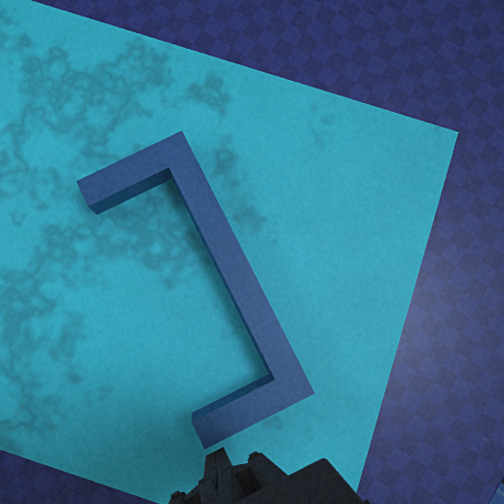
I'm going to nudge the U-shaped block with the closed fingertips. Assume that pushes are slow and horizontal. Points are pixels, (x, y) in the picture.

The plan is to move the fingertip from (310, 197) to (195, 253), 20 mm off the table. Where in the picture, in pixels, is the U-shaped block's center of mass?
(212, 276)

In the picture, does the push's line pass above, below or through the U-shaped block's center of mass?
Above it

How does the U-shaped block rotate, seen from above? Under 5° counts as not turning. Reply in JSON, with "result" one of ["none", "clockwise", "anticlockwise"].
{"result": "anticlockwise"}
